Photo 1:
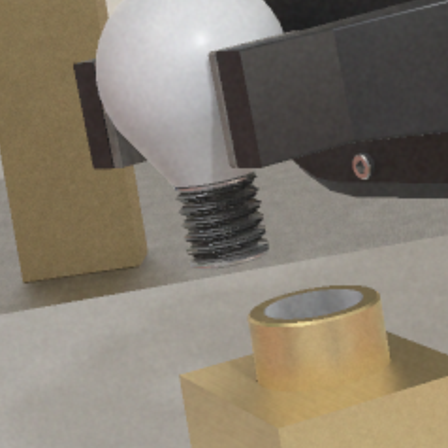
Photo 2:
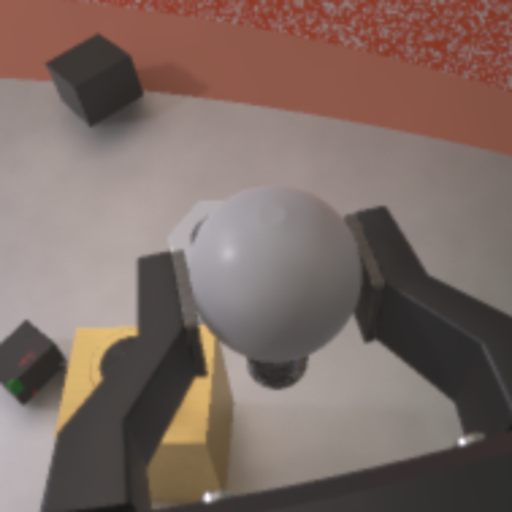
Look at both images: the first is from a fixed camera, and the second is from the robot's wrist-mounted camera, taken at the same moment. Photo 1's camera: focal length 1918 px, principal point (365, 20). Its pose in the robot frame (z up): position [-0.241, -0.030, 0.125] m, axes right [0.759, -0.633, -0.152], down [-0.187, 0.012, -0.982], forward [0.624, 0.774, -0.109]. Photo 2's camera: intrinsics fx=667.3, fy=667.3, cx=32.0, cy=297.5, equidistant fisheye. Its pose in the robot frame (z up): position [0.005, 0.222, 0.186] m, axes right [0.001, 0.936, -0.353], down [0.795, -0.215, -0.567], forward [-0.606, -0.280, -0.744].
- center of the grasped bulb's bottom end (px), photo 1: (230, 259)
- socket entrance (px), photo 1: (313, 303)
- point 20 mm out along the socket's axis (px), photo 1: (292, 172)
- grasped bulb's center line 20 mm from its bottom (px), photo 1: (207, 141)
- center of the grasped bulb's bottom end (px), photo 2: (277, 363)
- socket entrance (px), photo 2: (129, 363)
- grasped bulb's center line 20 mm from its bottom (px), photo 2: (276, 312)
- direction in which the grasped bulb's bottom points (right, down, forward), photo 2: [0.31, 0.58, 0.76]
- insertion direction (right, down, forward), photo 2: [0.35, 0.57, 0.74]
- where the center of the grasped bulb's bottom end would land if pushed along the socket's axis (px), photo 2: (277, 366)
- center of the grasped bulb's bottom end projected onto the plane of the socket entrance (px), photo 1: (231, 268)

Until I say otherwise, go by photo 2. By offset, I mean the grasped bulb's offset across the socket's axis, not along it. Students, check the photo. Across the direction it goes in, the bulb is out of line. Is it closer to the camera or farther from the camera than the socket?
Closer

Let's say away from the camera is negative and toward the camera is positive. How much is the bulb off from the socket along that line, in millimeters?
+12.4 mm

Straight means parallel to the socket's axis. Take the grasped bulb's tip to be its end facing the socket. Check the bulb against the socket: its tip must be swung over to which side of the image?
Right

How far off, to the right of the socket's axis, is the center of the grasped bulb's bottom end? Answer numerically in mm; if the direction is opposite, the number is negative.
32.2

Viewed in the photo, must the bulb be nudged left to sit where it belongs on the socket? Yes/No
Yes
